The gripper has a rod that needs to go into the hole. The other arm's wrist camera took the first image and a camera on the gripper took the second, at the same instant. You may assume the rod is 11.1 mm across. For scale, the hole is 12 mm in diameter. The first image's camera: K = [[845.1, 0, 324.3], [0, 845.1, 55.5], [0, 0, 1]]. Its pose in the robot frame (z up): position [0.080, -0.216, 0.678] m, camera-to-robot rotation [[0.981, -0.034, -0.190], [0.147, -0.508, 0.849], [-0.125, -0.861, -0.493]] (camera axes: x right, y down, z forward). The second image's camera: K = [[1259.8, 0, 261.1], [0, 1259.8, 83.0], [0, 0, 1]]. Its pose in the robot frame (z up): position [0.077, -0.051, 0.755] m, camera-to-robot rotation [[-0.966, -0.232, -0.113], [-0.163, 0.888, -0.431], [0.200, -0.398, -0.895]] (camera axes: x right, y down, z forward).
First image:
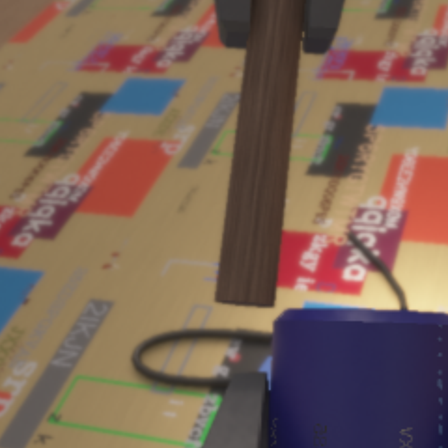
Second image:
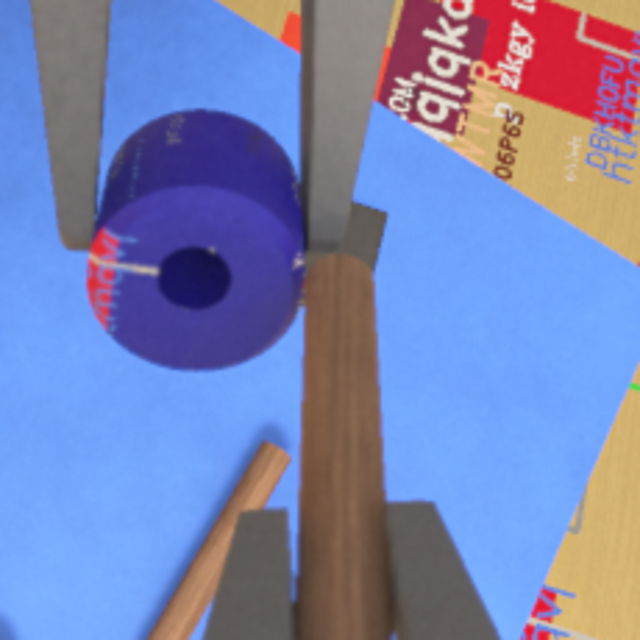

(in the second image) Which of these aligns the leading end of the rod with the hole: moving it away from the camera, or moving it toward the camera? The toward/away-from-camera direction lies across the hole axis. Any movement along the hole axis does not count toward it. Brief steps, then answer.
The second image: tip at (340, 283), hole at (194, 278)
The first image: tip at (244, 304), hole at (371, 311)
Let g be the gap along the axis, d the offset away from the second image's camera, and s the offset to the right in the second image
s ≈ 23.1 mm
In the second image it looks -0.8 mm out along the axis: 0.55 g + 0.83 d - 0.09 s = -0.8
In the first image it looks 0.6 mm out along the axis: 1.0 g - 0.04 d = 0.6
Solving: g = 0.6 mm, d = 1.1 mm
So: Toward

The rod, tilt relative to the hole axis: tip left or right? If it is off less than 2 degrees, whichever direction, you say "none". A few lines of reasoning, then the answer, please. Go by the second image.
Tip at (340, 283)
50 mm back along its center line: (342, 522)
If it were straight, that would be at (366, 511)
The difference has a component of 23.2 px left
At about 8.14 px/mm, that's 23.2 / 8.14 = 2.9 mm
Its rear end leans asin(2.9 / 50) = 3° that way, so its tip points right
So: Right

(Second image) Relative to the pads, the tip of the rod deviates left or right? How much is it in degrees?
Right, 3 degrees

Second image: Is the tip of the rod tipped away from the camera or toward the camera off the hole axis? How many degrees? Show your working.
Tip at (340, 283)
50 mm back along its center line: (342, 522)
If it were straight, that would be at (366, 511)
The difference has a component of 11.6 px away from the camera
At about 6.25 px/mm, that's 11.6 / 6.25 = 1.9 mm
Its rear end leans asin(1.9 / 50) = 2° that way, so its tip points toward the camera
So: Toward, 2 degrees
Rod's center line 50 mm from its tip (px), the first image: (273, 48)
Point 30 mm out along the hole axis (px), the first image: (373, 149)
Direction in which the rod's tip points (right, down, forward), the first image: [-0.08, 0.93, -0.36]
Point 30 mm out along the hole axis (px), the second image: (185, 400)
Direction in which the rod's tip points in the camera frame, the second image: [0.05, -0.45, 0.89]
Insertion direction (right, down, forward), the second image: [-0.01, -0.41, 0.91]
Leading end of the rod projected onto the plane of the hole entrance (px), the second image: (339, 281)
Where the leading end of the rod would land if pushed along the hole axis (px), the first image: (244, 307)

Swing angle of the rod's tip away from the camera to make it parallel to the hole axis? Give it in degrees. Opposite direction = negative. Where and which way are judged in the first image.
+2

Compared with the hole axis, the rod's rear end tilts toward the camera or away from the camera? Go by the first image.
Away
